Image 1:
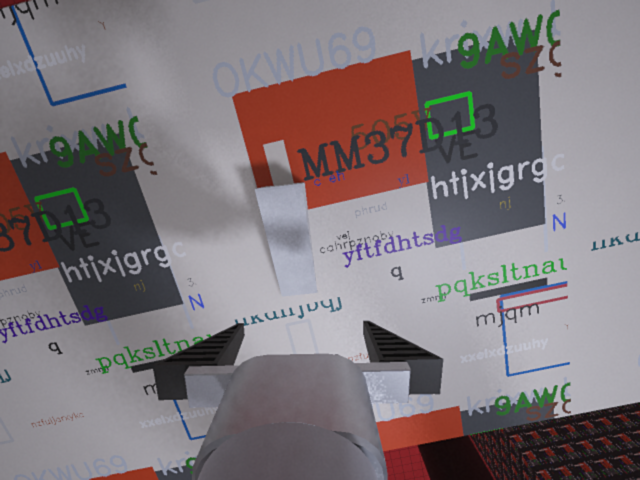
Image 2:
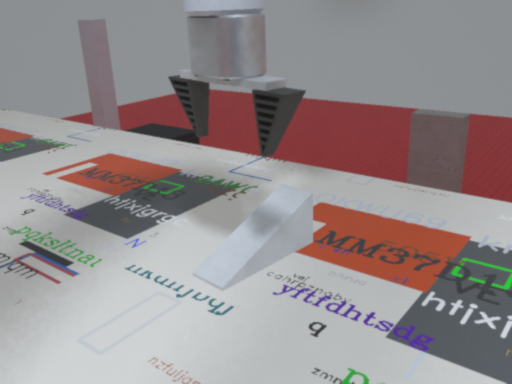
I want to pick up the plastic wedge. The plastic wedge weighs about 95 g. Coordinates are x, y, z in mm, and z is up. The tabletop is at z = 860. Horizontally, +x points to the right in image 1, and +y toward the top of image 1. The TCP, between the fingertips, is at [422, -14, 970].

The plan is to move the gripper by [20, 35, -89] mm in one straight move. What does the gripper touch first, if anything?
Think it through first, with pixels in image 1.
Path of the gripper's tip: [303, 327] to [329, 241]
Height above the table: 110 mm to 22 mm
After 90 mm, a finger hits the plastic wedge at [282, 242].
Answer: The plastic wedge

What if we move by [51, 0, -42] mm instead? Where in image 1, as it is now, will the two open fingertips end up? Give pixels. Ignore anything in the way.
[324, 299] and [420, 297]

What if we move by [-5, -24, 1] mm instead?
[238, 363] and [353, 361]
